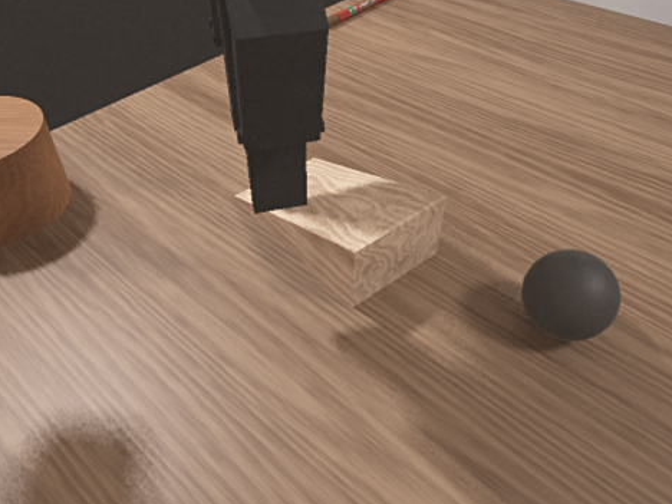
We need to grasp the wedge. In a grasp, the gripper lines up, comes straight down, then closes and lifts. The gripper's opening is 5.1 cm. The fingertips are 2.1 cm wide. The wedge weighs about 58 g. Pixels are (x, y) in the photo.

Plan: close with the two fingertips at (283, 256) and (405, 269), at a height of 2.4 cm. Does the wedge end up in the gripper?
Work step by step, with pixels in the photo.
Way in: clear.
The fingers overlap it by 1.0 cm from their tips.
They meet a corner or a slope.
That's too steep for friction to hold.
Answer: No.
